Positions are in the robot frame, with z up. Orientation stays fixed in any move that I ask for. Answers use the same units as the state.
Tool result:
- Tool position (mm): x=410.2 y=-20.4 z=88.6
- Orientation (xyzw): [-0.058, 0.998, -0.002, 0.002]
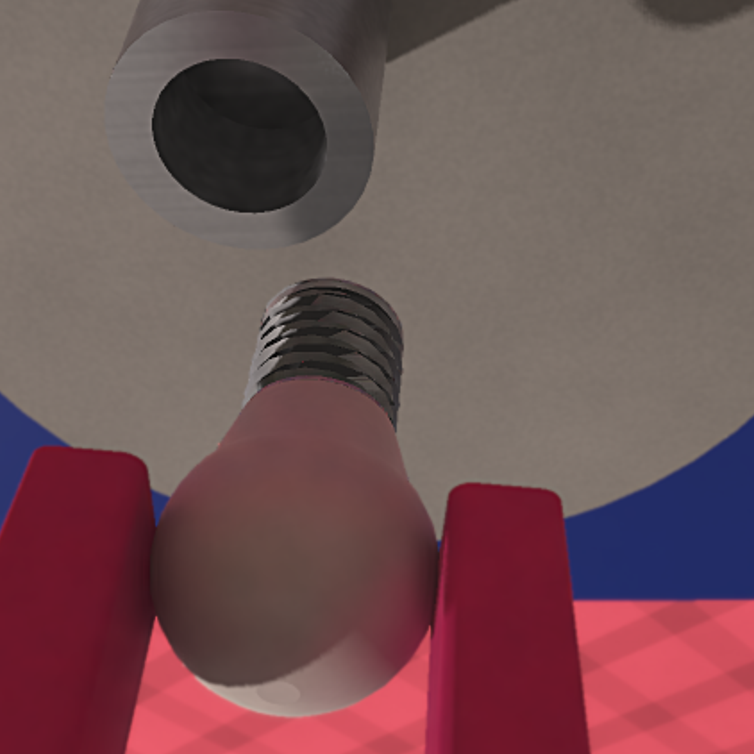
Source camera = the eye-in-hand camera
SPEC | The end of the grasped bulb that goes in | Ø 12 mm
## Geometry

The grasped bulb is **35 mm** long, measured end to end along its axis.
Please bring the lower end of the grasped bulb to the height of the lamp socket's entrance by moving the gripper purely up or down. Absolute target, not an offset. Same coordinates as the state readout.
x=410.2 y=-20.4 z=81.2
